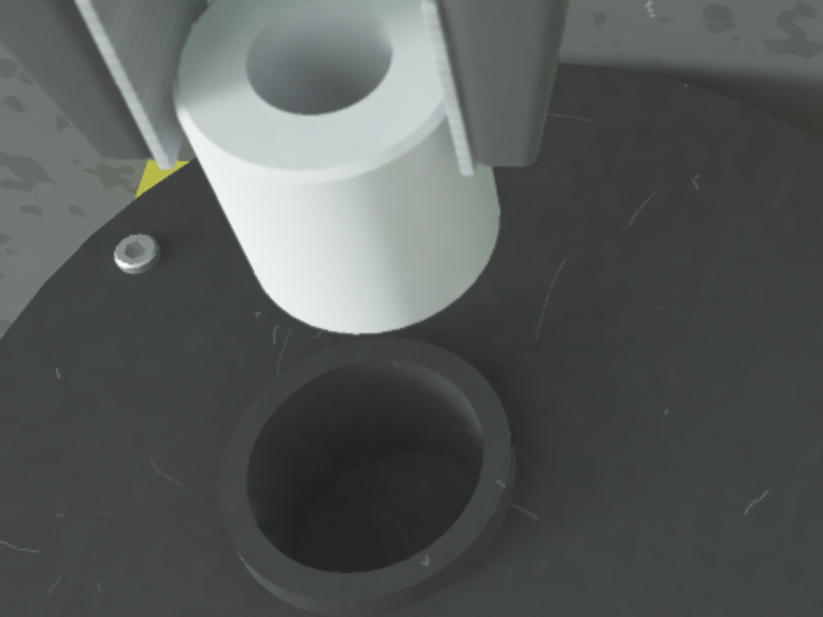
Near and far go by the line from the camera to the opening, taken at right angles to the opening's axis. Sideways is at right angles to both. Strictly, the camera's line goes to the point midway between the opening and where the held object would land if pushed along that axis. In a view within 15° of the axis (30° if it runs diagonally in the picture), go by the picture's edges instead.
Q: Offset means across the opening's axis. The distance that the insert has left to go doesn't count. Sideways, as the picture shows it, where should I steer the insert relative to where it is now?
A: Further left

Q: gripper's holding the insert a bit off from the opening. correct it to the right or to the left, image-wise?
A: to the left

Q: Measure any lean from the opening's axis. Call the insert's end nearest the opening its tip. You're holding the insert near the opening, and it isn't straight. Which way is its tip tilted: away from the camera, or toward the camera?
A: away

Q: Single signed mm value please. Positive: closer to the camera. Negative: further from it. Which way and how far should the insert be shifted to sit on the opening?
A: 11.8
